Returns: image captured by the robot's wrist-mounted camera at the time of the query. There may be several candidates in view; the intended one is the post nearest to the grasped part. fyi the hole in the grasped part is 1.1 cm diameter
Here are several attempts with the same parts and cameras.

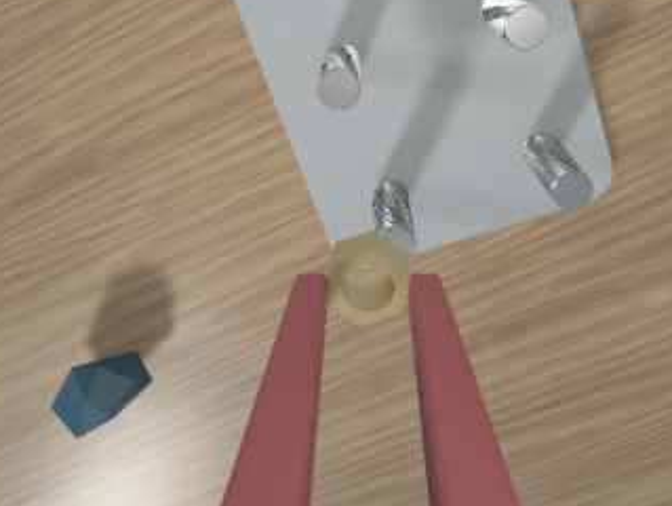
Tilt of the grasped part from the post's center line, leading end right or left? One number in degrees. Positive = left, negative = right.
1
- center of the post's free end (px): [395, 244]

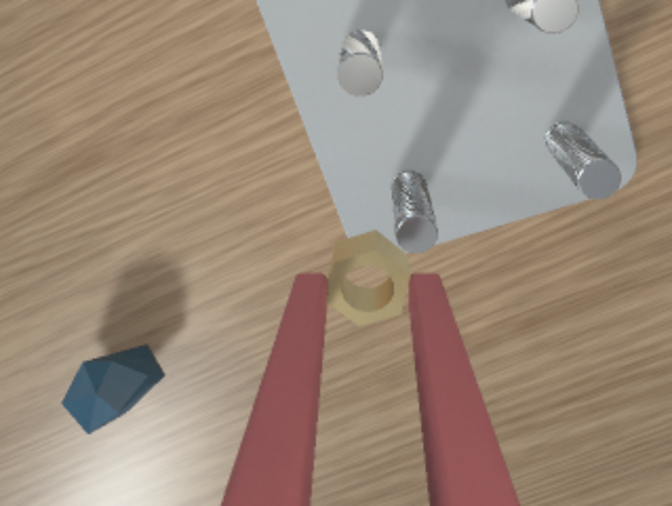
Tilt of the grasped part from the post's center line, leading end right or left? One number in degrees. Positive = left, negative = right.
0
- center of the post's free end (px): [416, 235]

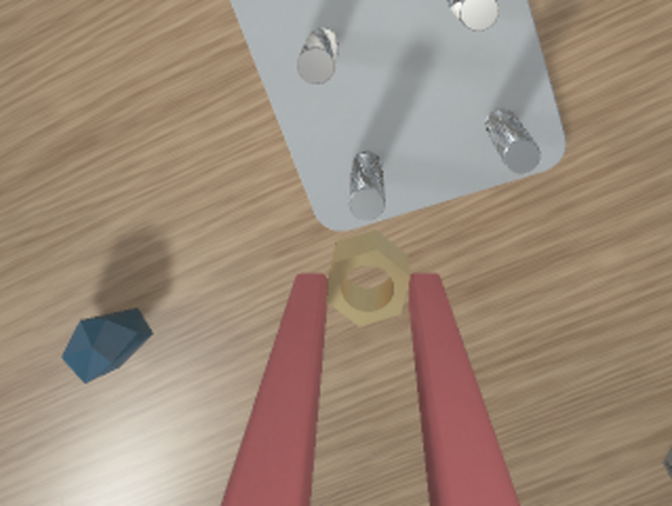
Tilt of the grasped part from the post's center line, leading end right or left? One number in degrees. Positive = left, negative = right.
0
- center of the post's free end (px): [367, 204]

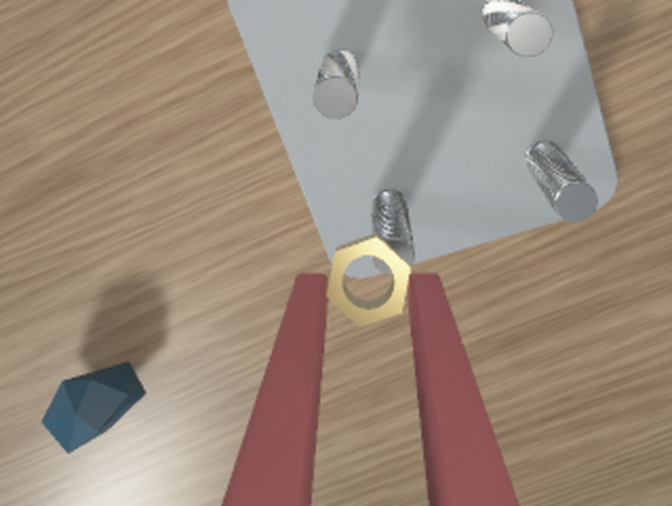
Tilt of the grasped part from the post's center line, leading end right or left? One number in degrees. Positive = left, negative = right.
1
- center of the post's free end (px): [393, 257]

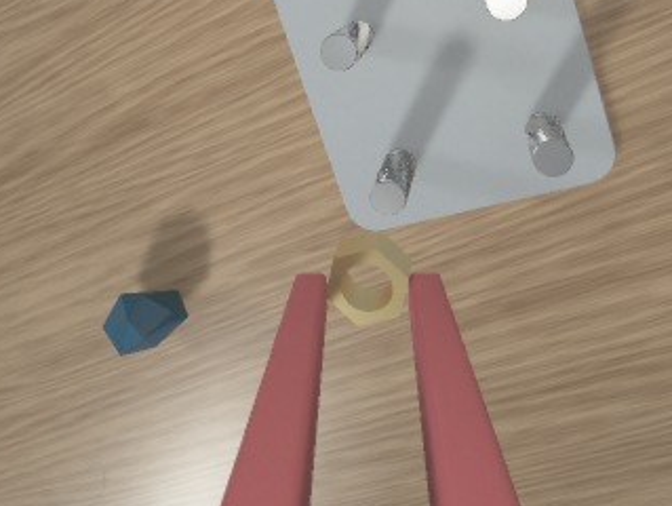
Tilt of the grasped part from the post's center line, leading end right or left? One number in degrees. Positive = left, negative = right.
2
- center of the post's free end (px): [387, 198]

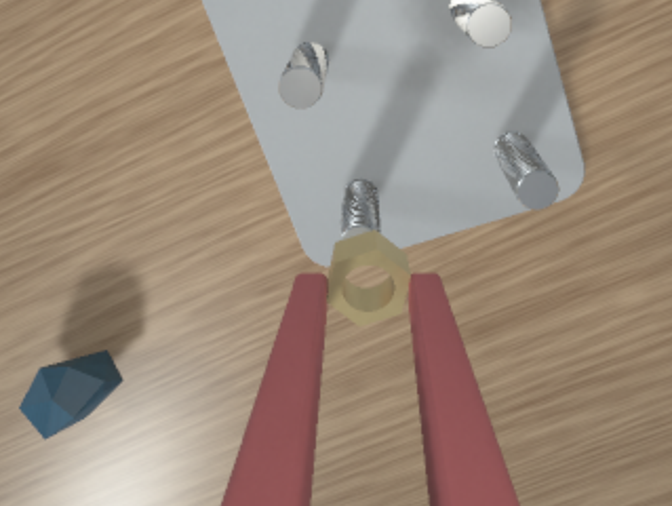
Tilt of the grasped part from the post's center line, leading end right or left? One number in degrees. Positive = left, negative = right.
2
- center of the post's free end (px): [360, 244]
